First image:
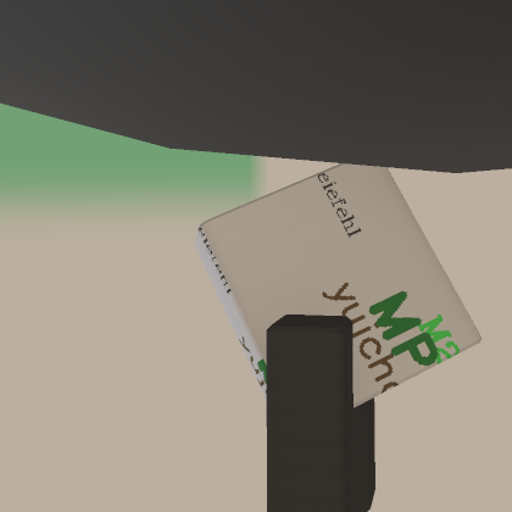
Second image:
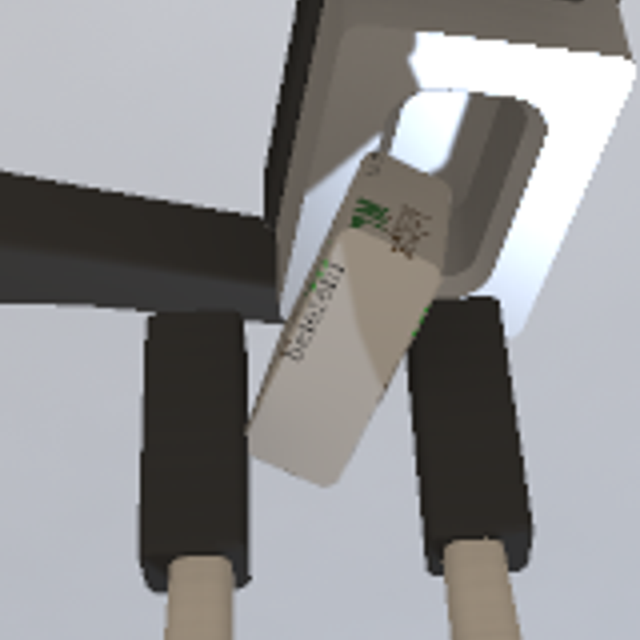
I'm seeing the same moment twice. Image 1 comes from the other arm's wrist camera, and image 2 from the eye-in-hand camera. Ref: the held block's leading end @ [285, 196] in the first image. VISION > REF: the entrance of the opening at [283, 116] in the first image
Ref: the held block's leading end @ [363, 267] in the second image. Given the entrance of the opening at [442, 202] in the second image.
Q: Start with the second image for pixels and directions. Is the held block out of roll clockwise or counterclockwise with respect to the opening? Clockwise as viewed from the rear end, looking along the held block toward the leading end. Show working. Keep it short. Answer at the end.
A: Across its leading end, its midline runs from [320, 247] to [406, 287]
Matched to the opening, that would run from [317, 257] to [409, 278]
So it's rolled about 13° clockwise
Final answer: clockwise
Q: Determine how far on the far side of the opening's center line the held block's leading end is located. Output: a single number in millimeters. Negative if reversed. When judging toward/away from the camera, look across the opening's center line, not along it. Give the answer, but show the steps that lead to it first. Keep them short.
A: The second image: leading end at [363, 267], opening at [442, 202]
The first image: leading end at [285, 196], opening at [283, 116]
Let g be the gap along the axis, d the offset away from the second image's camera, and s the offset to the right in the second image
s ≈ -9.4 mm
In the second image it looks 5.8 mm out along the axis: 0.72 g + 0.69 d + 0.03 s = 5.8
In the first image it looks 0.2 mm across the axis (right is positive): -0.96 d + 0.27 s = 0.2
Solving: g = 11.2 mm, d = -2.9 mm
Final answer: -2.9
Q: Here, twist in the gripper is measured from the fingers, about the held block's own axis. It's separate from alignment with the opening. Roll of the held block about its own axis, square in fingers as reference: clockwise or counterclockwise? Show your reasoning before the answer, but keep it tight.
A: Across its leading end, its midline runs from [320, 247] to [406, 287]
Square in the fingers, that would run from [316, 267] to [410, 267]
So it's rolled about 27° clockwise
Final answer: clockwise
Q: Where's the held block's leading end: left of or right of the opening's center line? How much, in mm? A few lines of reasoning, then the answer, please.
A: Leading end at [363, 267], opening at [442, 202]
Gap along the axis ≈ 11.1 mm
Pushed straight in, it lands at [357, 193]
Its miss has a component of 83.4 px left
Scale that way ≈ 8.85 px/mm
Offset = 83.4 / 8.85 = 9.4 mm
Final answer: left, 9.4 mm
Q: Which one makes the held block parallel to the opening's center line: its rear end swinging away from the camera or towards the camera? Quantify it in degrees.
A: away, 29°
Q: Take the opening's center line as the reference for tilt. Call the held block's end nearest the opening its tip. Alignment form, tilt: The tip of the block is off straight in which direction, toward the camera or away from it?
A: The tip is off straight by 29° away from the camera.
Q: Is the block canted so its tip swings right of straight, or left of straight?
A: Right
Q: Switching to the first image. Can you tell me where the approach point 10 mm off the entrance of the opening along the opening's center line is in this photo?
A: [284, 188]
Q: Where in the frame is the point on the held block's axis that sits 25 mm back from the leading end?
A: [379, 381]
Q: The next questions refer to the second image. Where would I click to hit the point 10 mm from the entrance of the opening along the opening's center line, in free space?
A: [450, 268]
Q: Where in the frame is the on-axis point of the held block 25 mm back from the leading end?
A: [339, 360]
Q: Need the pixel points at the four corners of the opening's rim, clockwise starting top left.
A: [410, 98], [538, 114], [469, 291], [357, 281]
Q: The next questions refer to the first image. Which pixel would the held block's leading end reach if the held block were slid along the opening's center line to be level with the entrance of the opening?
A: [285, 109]
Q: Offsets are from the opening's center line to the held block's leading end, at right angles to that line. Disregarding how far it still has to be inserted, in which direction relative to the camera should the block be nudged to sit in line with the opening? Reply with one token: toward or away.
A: away
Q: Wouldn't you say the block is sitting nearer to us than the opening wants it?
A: Yes
